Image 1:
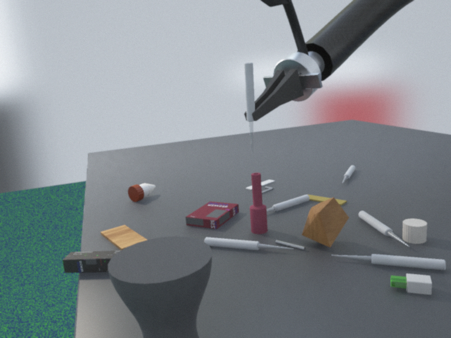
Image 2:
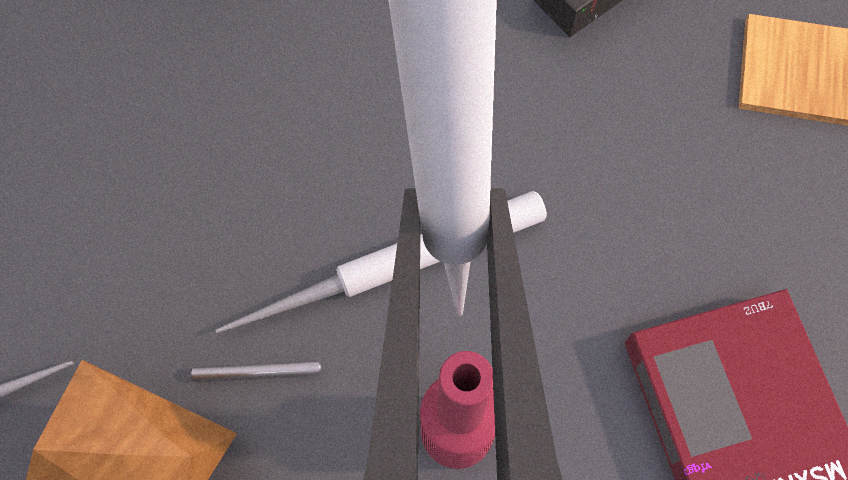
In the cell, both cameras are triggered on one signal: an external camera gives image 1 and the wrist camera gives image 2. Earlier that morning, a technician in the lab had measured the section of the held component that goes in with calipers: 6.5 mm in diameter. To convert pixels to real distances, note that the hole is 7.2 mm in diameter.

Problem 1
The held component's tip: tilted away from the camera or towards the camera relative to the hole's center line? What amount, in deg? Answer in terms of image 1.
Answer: Away, 3 degrees

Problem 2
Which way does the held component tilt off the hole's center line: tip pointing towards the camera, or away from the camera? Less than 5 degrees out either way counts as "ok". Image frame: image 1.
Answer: ok

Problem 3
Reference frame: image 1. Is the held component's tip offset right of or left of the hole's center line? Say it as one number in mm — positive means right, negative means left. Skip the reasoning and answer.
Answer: -3.1

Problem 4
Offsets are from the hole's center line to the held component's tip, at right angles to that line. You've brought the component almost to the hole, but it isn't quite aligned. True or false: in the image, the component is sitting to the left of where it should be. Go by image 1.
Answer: True

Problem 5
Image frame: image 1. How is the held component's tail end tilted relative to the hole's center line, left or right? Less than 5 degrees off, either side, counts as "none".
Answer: none

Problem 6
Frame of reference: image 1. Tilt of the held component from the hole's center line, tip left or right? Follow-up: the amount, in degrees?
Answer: Left, 1 degree

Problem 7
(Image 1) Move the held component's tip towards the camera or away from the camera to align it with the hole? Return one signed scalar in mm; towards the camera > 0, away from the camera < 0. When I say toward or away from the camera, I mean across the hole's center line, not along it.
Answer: -7.5

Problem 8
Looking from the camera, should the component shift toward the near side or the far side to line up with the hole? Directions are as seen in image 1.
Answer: Far side
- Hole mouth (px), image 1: (255, 173)
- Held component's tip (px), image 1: (252, 153)
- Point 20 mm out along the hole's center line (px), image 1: (255, 160)
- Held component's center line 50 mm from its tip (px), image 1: (251, 118)
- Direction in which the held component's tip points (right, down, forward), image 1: [0.06, 0.96, 0.28]
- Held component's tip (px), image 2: (459, 313)
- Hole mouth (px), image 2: (466, 377)
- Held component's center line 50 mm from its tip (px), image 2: (455, 227)
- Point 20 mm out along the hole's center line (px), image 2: (469, 359)
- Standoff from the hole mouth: 31.4 mm
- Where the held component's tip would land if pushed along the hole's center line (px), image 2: (456, 347)
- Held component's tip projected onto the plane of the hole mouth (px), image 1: (253, 175)
